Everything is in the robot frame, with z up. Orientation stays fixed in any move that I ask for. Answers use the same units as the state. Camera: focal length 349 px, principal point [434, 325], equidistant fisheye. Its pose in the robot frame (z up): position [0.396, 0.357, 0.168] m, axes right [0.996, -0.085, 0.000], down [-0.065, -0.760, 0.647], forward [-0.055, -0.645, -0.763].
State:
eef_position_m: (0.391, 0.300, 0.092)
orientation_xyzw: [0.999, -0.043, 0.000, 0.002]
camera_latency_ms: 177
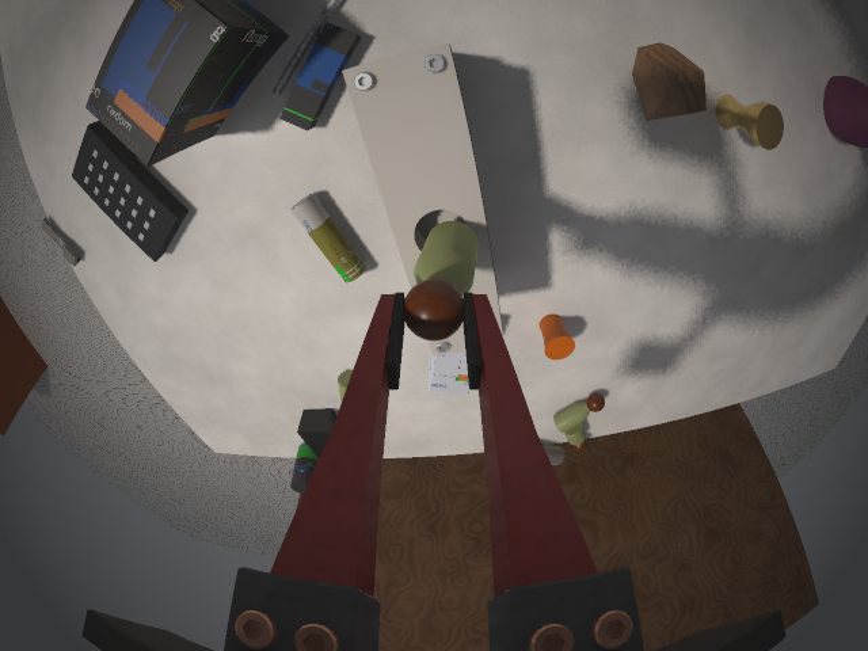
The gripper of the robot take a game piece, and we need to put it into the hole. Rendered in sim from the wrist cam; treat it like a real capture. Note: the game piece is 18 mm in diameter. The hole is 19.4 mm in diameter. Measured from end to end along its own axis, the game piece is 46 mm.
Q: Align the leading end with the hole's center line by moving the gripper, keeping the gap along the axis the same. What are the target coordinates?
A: (0.387, 0.303, 0.092)
